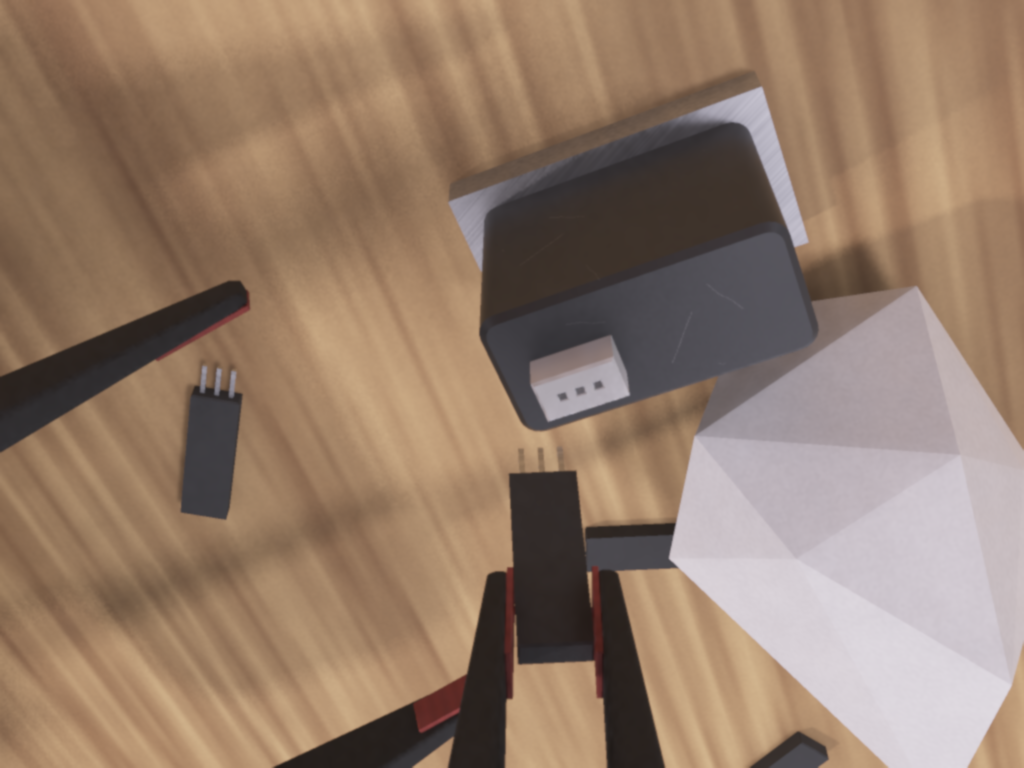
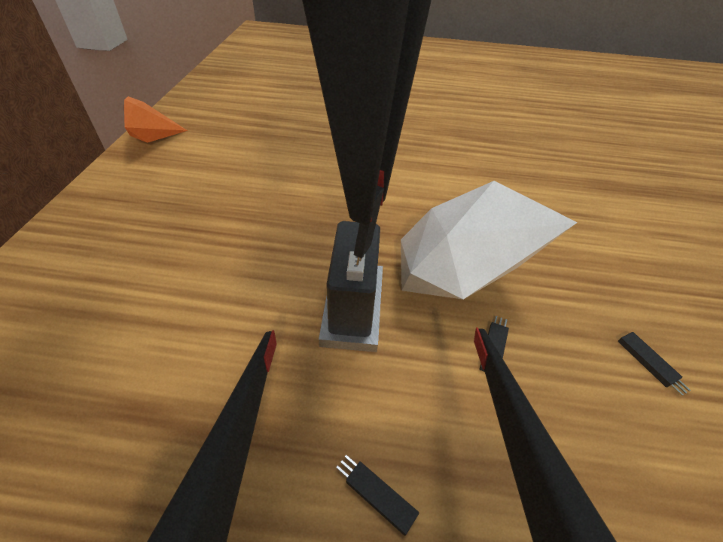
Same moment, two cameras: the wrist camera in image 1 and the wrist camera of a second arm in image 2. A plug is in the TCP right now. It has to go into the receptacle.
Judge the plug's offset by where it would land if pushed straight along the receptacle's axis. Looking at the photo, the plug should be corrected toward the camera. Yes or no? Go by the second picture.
No
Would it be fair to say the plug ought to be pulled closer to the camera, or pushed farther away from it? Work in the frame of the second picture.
pushed
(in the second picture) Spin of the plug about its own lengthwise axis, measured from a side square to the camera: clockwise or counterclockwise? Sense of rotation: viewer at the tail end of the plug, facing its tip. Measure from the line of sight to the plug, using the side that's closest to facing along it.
Clockwise
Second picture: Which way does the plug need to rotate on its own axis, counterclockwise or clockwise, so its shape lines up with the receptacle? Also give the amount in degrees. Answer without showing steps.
Counterclockwise, 20°
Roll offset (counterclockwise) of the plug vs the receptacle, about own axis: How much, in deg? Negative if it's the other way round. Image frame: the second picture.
-20
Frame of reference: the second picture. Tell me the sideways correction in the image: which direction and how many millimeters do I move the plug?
Left, 2 mm
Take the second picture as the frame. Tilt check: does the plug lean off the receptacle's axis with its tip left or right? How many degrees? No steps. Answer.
Left, 6°
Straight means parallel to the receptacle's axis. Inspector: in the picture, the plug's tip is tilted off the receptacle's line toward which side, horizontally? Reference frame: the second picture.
Left
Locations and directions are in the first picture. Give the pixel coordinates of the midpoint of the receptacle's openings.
x=580, y=391
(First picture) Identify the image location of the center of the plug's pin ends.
x=540, y=449
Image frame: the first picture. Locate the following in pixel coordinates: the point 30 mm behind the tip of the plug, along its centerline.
x=554, y=630
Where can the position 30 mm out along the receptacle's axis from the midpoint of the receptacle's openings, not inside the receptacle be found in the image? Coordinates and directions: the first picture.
x=591, y=539
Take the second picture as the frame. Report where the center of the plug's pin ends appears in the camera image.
x=360, y=260
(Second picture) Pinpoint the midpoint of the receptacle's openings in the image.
x=356, y=261
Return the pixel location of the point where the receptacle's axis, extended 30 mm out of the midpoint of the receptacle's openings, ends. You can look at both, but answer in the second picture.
x=359, y=204
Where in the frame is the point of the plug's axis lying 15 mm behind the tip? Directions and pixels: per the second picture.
x=366, y=232
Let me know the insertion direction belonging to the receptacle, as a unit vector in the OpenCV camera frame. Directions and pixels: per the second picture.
[-0.04, 0.67, 0.74]
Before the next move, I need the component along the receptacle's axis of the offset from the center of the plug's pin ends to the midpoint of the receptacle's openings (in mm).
7 mm
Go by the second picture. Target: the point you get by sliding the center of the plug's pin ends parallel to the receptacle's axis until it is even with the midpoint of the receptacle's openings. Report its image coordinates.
x=359, y=273
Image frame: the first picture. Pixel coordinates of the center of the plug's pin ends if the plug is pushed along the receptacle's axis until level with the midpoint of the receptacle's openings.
x=539, y=416
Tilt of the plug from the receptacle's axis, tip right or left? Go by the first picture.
Left
